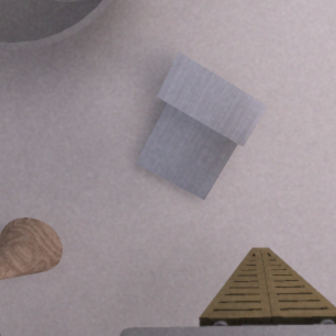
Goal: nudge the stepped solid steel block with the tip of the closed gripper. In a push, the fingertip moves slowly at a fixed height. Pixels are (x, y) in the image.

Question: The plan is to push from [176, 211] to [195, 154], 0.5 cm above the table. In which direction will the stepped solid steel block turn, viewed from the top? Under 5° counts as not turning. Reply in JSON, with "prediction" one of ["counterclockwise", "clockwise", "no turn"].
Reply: {"prediction": "no turn"}
